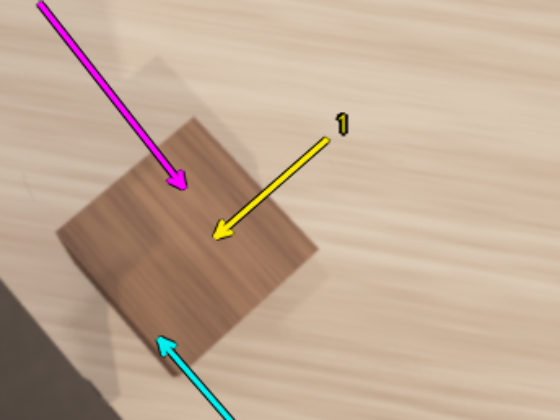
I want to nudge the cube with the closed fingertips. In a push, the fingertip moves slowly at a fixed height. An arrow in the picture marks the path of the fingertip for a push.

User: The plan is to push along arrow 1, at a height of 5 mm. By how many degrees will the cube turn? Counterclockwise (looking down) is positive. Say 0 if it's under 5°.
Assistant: 0
